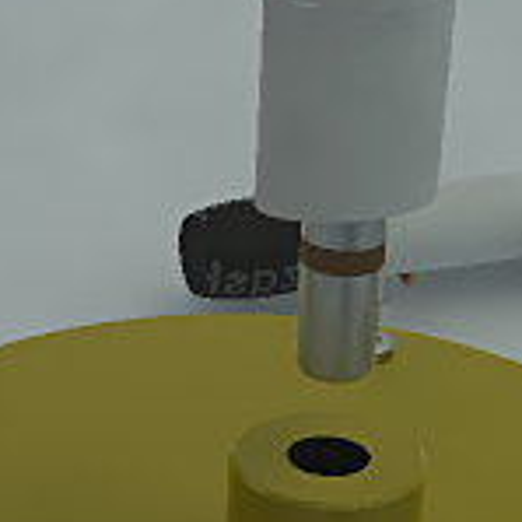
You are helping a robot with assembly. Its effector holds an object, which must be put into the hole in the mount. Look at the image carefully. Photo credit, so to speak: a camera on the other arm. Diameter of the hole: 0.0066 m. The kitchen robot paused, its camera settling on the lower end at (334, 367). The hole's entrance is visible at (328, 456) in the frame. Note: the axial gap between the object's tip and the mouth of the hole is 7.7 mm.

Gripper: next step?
It's lined up and straight, so guide it straight in.
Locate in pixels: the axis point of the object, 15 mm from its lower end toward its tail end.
(347, 179)
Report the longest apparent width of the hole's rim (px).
82
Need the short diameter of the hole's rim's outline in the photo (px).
39
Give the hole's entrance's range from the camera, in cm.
18.1 cm
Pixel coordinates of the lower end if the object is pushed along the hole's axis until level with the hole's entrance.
(328, 456)
